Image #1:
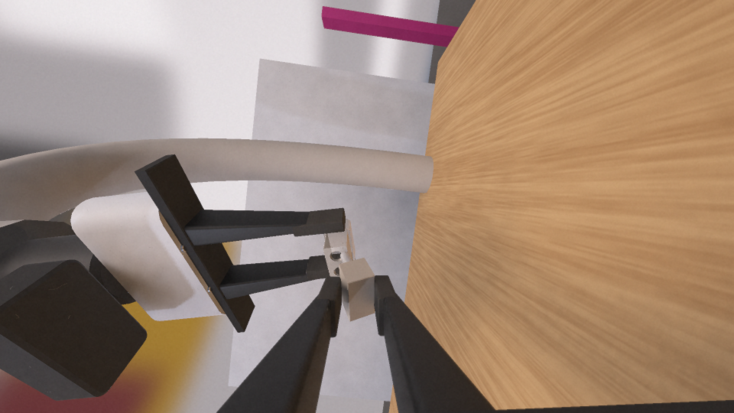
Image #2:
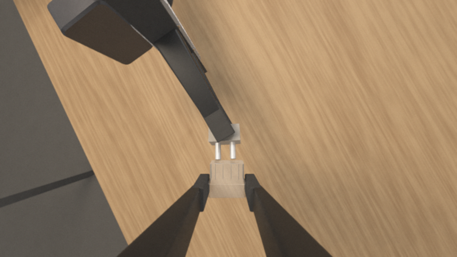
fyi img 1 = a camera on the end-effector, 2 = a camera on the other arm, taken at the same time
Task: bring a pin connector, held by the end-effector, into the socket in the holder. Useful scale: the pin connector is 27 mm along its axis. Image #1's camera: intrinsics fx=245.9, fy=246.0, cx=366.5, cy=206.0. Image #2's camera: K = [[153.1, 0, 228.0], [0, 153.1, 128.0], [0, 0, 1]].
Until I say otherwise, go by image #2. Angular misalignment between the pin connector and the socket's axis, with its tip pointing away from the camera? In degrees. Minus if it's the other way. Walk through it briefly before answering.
If it were straight, the pin connector would be seen about 78° from end-on
It's seen about 98° from end-on
Its back end leans 98 - 78 = 20° away from the camera, so its tip points toward the camera
Final answer: -20
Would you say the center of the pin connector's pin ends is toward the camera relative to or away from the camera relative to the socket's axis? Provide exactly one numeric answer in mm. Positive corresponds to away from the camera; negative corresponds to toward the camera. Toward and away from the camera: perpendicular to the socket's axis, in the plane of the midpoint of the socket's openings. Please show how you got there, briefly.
Image #2: tip at (225, 159), socket at (227, 162)
Image #1: tip at (344, 263), socket at (338, 264)
Let g be the gap along the axis, d the offset away from image #2's camera, and s the offset to the right in image #2
s ≈ -1.2 mm
In image #2 it looks 2.2 mm out along the axis: 0.98 g + 0.22 d = 2.2
In image #1 it looks 3.5 mm across the axis (right is positive): 0.97 d + 0.24 s = 3.5
Solving: g = 1.4 mm, d = 3.9 mm
Final answer: 3.9
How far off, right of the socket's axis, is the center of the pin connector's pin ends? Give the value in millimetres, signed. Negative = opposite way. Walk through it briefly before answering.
Tip at (225, 159), socket at (227, 162)
Gap along the axis ≈ 1.4 mm
Pushed straight in, it lands at (225, 160)
Its miss has a component of 1.5 px left
Scale that way ≈ 1.29 px/mm
Offset = 1.5 / 1.29 = 1.2 mm
Final answer: -1.2
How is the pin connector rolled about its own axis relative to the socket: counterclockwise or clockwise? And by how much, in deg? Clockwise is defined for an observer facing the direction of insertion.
clockwise, 6°
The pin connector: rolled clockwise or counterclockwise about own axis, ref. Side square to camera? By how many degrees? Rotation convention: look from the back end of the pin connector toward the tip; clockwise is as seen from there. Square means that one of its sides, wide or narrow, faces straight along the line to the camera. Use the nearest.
clockwise, 7°
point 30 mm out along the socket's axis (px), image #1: (334, 311)
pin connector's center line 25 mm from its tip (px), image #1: (360, 296)
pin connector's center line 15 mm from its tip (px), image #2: (225, 140)
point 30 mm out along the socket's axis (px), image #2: (227, 122)
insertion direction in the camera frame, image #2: [0.00, 1.00, 0.00]
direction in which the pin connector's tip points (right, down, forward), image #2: [0.03, 0.94, -0.34]
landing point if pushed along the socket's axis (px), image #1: (344, 261)
